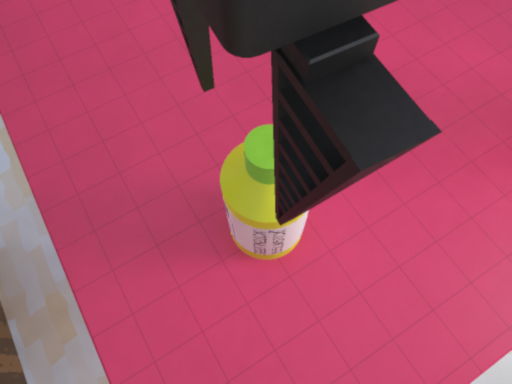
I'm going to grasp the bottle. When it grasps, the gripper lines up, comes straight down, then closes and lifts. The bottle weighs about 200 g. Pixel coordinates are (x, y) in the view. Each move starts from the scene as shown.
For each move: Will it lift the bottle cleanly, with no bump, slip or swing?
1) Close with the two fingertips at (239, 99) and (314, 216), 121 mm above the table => Yes
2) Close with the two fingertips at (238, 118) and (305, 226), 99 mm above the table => Yes
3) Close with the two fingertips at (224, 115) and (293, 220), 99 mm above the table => Yes
